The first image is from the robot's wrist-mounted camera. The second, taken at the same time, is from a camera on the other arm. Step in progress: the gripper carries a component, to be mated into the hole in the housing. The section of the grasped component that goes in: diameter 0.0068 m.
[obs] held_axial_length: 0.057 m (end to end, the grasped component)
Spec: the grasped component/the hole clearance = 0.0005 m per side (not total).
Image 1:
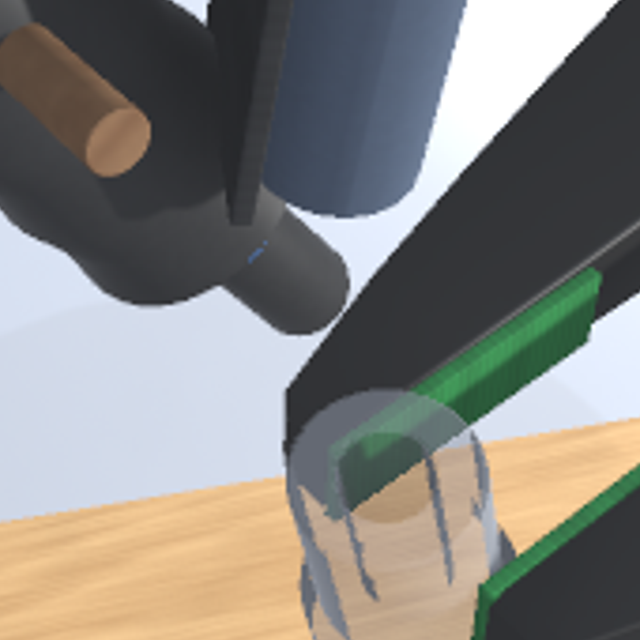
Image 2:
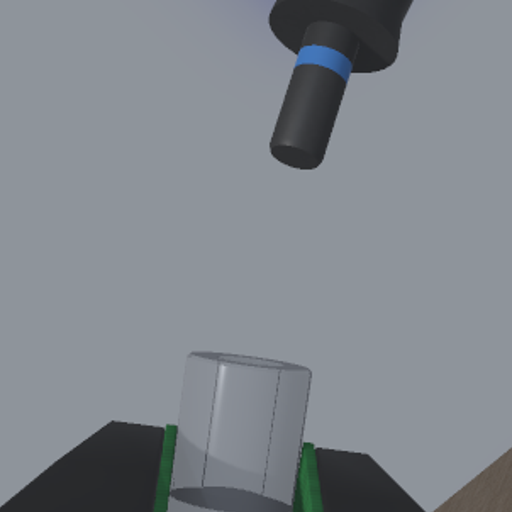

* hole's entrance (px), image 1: (385, 474)
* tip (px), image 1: (309, 294)
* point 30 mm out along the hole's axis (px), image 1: (336, 259)
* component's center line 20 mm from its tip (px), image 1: (152, 160)
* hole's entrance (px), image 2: (250, 360)
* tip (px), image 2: (294, 157)
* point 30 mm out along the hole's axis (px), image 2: (283, 113)
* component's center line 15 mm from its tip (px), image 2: (329, 48)
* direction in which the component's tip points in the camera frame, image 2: [-0.29, 0.94, -0.19]
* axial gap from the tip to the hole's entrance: 25.2 mm
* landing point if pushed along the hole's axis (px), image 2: (266, 362)
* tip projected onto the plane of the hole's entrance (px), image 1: (353, 469)
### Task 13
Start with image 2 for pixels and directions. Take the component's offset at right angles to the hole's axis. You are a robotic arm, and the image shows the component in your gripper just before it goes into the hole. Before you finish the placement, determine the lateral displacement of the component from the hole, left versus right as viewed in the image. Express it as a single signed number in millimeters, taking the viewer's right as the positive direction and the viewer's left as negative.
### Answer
+2.0 mm
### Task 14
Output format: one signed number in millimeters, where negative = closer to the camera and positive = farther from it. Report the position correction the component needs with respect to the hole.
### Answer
-1.5
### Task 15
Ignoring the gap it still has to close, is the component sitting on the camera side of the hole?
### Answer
No
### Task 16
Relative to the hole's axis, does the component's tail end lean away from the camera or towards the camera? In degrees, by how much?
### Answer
away, 20°
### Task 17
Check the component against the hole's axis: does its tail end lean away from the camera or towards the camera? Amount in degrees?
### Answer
away, 20°
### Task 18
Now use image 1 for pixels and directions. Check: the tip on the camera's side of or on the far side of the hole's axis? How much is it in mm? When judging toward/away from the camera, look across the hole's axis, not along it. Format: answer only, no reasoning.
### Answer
far side, 1.0 mm
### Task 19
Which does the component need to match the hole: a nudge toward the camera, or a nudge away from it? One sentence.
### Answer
It needs a nudge toward the camera.
